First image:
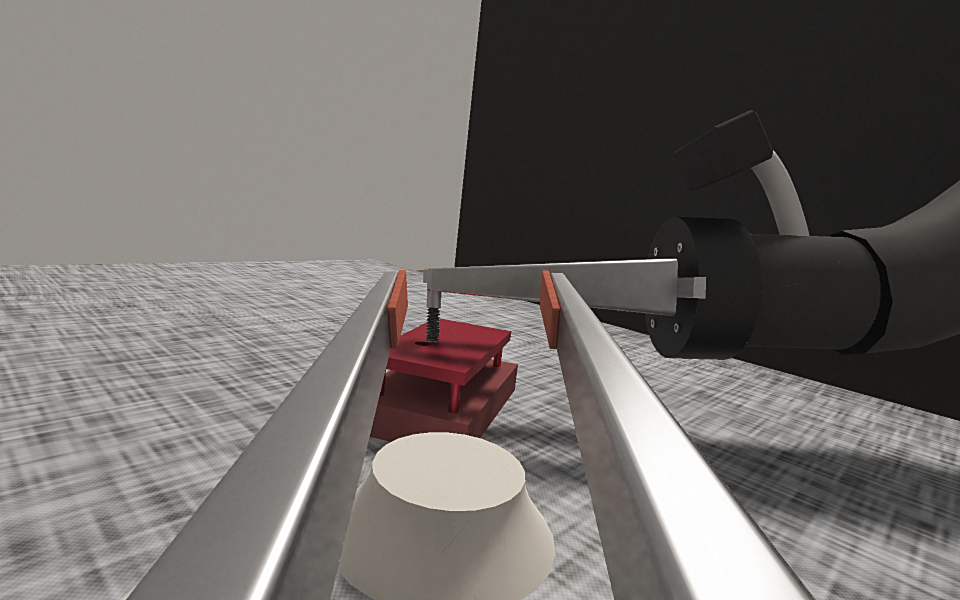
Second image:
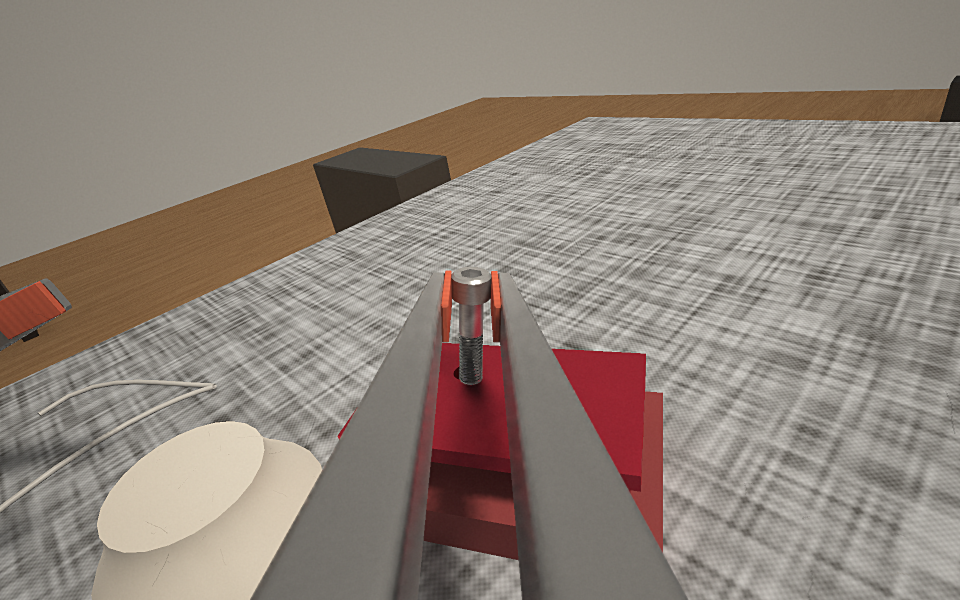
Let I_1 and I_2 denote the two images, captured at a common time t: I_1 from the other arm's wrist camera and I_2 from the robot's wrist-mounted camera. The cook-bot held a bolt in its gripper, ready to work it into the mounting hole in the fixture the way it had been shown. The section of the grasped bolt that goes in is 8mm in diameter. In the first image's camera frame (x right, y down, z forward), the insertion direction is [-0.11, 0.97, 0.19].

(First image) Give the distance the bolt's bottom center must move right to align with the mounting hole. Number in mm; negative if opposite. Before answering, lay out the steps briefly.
Bottom at (432, 341), mounting hole at (422, 343)
Gap along the axis ≈ 0.9 mm
Pushed straight in, it lands at (432, 343)
Its miss has a component of 9.9 px right
Scale that way ≈ 1.87 px/mm
Offset = 9.9 / 1.87 = 5.3 mm
Answer: -5.3

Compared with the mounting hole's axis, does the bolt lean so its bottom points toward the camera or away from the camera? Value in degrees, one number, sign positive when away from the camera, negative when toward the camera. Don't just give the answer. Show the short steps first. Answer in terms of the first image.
If it were straight, the bolt would be seen about 74° from end-on
It's seen about 84° from end-on
Its back end leans 84 - 74 = 10° away from the camera, so its bottom points toward the camera
Answer: -10

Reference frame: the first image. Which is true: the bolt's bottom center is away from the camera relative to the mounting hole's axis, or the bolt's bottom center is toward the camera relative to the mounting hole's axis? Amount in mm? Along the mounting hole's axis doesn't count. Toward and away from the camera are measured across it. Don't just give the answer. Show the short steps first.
The first image: bottom at (432, 341), mounting hole at (422, 343)
The second image: bottom at (470, 378), mounting hole at (465, 372)
Let g be the gap along the axis, d the offset away from the first image's camera, and s the offset to the right in the first image
s ≈ 5.3 mm
In the first image it looks 1.4 mm out along the axis: 0.96 g + 0.28 d = 1.4
In the second image it looks 1.4 mm across the axis (right is positive): 0.99 d - 0.11 s = 1.4
Solving: g = 0.9 mm, d = 2.0 mm
Answer: Away, 2.0 mm
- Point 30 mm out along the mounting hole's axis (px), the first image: (427, 288)
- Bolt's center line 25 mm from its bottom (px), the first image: (434, 295)
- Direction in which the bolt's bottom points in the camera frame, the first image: [-0.03, 1.00, 0.02]
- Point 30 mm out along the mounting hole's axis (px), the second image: (448, 300)
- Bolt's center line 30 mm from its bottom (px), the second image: (471, 300)
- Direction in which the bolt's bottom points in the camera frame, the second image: [-0.01, 0.90, 0.45]
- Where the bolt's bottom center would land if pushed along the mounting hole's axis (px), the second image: (471, 380)
